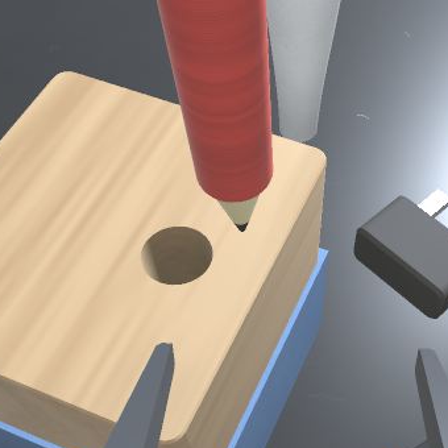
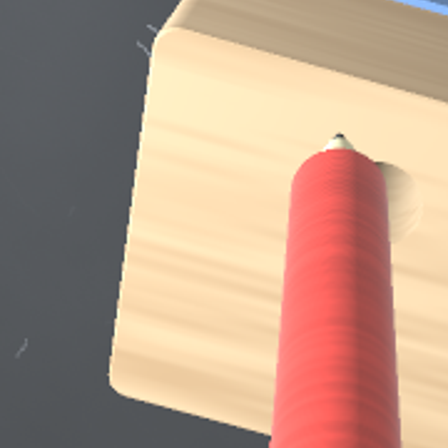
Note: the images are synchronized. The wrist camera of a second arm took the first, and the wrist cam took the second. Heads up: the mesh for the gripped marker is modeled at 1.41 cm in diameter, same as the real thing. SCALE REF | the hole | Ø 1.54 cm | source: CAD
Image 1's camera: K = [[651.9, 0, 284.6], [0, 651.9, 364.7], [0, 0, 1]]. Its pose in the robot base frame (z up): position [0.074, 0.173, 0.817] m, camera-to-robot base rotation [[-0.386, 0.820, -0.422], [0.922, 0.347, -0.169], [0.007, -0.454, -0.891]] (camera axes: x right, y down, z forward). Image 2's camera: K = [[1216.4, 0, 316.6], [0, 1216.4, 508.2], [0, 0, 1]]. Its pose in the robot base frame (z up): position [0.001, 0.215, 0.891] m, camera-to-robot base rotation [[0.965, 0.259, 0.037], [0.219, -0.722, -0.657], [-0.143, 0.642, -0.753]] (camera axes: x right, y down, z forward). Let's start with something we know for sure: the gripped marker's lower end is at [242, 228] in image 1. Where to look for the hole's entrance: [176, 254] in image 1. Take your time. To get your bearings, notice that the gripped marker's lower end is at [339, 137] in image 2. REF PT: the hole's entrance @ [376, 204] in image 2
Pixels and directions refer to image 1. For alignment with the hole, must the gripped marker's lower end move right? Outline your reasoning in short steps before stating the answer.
Leading end at [242, 228], hole at [176, 254]
Gap along the axis ≈ 4.4 mm
Pushed straight in, it lands at [243, 242]
Its miss has a component of 67.8 px right
Scale that way ≈ 4.68 px/mm
Offset = 67.8 / 4.68 = 14.5 mm
So: No

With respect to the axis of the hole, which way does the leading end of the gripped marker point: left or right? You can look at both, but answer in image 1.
Right

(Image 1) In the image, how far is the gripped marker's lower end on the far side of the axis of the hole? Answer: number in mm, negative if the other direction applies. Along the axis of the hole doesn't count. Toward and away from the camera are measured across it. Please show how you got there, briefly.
Image 1: leading end at [242, 228], hole at [176, 254]
Image 2: leading end at [339, 137], hole at [376, 204]
Let g be the gap along the axis, d the offset away from image 1's camera, and s the offset to the right in image 1
s ≈ 14.5 mm
In image 1 it looks 2.5 mm out along the axis: 0.61 g + 0.79 d - 0.07 s = 2.5
In image 2 it looks -8.2 mm across the axis (right is positive): -0.86 d - 0.5 s = -8.2
Solving: g = 4.3 mm, d = 1.1 mm
So: 1.1

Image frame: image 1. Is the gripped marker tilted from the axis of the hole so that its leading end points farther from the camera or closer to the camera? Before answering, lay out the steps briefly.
Leading end at [242, 228]
50 mm back along its center line: [216, 33]
If it were straight, that would be at [224, 2]
The difference has a component of 27.8 px closer to the camera
At about 4.68 px/mm, that's 27.8 / 4.68 = 5.9 mm
Its rear end leans asin(5.9 / 50) = 7° that way, so its leading end points farther from the camera
So: Farther
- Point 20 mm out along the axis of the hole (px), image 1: [161, 189]
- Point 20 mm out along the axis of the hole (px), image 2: [363, 263]
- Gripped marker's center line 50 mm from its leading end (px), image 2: [337, 300]
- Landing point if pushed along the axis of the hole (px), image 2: [343, 126]

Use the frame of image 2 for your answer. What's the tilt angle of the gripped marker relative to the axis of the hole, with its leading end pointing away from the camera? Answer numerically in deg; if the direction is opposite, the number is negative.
2

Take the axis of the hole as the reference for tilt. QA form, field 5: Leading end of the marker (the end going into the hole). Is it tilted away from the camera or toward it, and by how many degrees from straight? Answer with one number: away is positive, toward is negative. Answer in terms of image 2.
2°

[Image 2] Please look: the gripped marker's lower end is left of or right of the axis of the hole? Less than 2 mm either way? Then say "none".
Left
